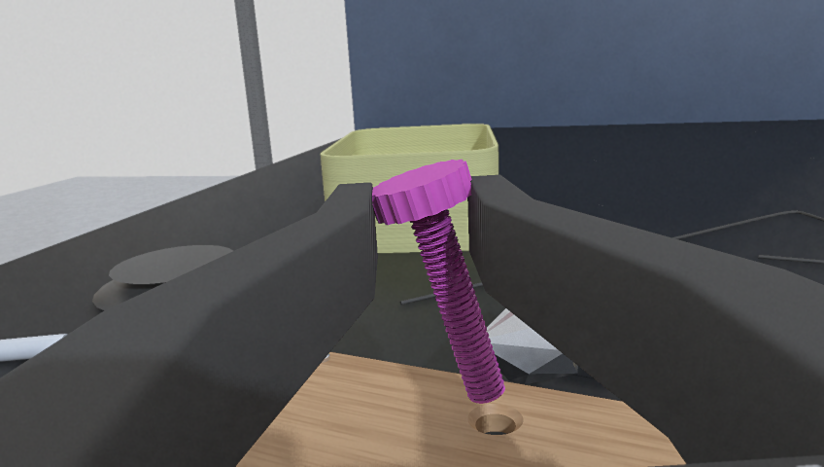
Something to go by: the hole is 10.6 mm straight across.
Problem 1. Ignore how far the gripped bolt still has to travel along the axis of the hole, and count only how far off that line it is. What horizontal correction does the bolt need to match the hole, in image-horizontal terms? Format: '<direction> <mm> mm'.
right 2 mm

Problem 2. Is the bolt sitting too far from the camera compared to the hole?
No

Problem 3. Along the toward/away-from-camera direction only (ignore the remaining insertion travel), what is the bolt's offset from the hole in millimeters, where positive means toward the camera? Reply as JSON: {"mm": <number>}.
{"mm": 2}

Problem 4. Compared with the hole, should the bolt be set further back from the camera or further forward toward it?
Further back

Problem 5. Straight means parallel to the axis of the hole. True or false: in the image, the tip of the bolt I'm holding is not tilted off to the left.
True

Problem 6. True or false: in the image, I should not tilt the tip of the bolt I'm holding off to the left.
False

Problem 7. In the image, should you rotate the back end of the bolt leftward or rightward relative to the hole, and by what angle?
Rightward, 15°
